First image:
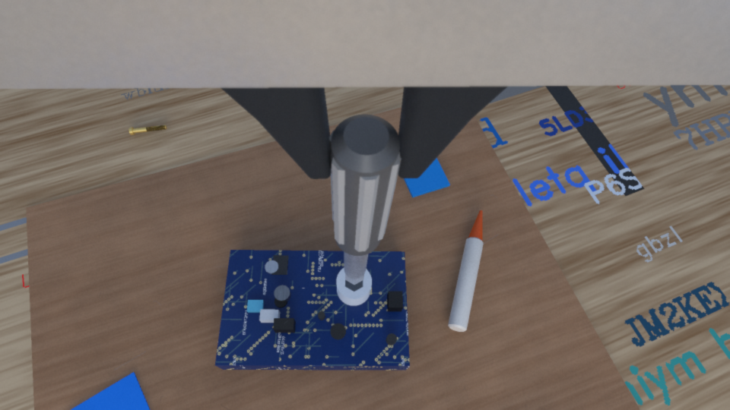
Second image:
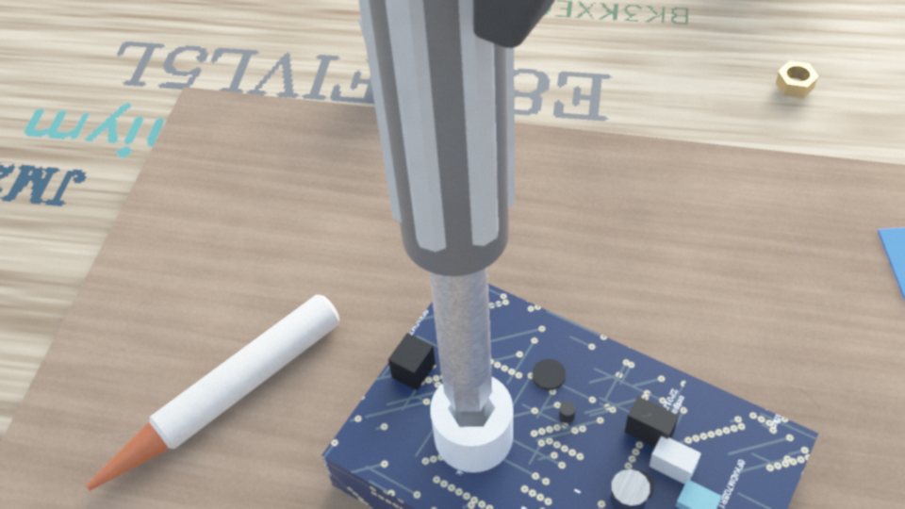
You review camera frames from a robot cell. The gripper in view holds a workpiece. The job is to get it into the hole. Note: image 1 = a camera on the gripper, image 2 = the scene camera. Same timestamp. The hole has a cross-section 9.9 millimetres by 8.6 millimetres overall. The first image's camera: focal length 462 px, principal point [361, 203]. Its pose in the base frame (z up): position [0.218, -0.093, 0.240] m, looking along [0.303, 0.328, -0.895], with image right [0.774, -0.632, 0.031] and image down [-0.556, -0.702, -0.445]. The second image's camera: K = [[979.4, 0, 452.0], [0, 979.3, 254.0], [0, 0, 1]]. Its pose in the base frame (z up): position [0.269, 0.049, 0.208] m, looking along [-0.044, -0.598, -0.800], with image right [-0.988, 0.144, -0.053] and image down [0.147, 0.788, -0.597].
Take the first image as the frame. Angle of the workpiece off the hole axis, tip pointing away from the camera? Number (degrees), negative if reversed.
1
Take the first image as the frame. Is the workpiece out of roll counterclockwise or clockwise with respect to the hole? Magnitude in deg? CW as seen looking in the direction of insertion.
0°
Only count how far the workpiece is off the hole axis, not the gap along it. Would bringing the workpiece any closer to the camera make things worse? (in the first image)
No
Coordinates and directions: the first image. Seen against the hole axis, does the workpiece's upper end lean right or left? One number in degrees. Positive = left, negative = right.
-1
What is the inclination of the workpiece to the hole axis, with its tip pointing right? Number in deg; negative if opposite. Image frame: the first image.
-1
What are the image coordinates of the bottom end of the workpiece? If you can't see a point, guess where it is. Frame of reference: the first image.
[354, 275]
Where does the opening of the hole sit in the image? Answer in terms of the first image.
[354, 281]
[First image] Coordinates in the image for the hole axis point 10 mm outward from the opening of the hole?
[354, 274]
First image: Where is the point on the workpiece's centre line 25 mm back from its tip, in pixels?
[355, 257]
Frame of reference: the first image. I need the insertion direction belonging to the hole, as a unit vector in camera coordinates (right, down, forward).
[-0.03, 0.45, 0.89]
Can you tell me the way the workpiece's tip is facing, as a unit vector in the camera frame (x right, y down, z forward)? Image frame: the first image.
[-0.04, 0.43, 0.90]
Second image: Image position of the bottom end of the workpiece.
[468, 394]
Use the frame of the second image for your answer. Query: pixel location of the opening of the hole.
[471, 408]
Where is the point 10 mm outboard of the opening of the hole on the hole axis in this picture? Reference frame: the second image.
[469, 384]
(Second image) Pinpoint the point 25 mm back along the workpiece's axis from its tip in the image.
[462, 324]
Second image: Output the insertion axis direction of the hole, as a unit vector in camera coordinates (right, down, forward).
[0.05, 0.60, 0.80]
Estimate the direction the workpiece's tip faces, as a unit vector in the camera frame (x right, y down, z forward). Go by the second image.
[0.05, 0.61, 0.79]
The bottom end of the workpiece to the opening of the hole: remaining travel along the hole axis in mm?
7.3 mm
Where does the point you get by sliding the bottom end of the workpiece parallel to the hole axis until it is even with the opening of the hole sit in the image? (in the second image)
[469, 411]
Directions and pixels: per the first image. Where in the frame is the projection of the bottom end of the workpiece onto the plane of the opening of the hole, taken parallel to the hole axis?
[354, 279]
